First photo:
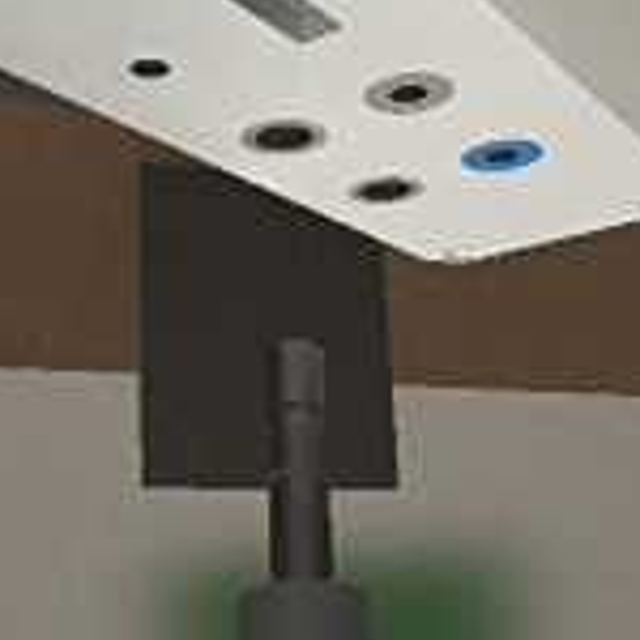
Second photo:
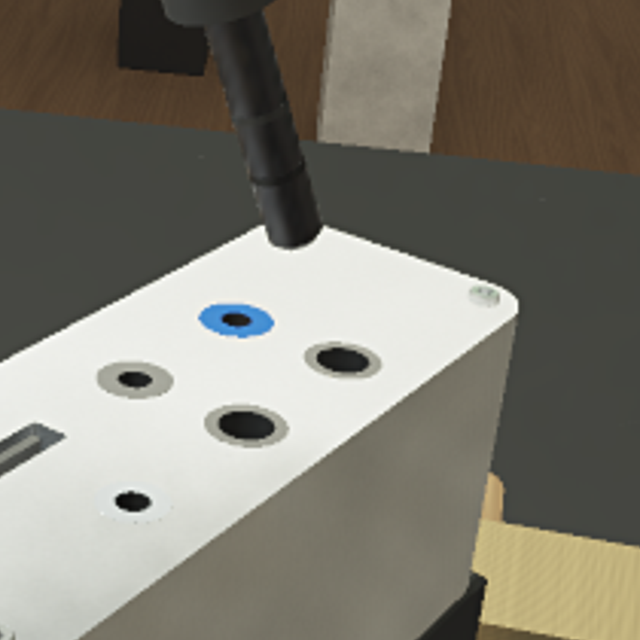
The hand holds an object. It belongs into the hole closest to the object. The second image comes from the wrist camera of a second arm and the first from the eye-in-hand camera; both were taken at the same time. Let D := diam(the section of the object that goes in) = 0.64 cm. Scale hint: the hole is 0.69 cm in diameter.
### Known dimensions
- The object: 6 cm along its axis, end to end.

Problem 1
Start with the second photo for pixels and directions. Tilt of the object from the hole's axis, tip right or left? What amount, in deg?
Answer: Right, 19°

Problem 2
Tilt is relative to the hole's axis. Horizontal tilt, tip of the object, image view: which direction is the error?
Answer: Right

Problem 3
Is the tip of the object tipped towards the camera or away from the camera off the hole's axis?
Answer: Away

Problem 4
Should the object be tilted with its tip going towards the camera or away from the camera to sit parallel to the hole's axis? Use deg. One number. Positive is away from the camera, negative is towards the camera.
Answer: -9

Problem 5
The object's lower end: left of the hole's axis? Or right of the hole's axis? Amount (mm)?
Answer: Right, 3.7 mm

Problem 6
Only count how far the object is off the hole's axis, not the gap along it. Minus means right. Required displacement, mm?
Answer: 3.7 mm

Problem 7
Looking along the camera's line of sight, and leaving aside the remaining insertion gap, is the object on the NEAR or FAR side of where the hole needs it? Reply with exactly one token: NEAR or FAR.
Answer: FAR

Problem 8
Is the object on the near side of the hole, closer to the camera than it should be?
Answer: No
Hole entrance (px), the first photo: [283, 138]
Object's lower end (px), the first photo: [292, 347]
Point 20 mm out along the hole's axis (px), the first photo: [291, 306]
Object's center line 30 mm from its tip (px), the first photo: [303, 606]
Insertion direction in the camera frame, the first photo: [-0.04, -0.96, 0.27]
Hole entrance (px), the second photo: [246, 425]
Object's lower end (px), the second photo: [297, 239]
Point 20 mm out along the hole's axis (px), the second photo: [261, 272]
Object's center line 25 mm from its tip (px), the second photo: [239, 38]
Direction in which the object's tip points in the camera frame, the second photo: [0.24, 0.76, 0.61]
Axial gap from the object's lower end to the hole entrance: 23.7 mm
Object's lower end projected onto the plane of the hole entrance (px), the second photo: [277, 422]
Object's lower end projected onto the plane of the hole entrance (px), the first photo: [284, 152]

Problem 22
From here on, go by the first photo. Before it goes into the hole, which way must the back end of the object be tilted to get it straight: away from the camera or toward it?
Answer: The back end must be tilted 21° away from the camera.

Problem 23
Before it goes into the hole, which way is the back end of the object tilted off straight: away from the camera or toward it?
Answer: The back end is tilted 21° toward the camera.
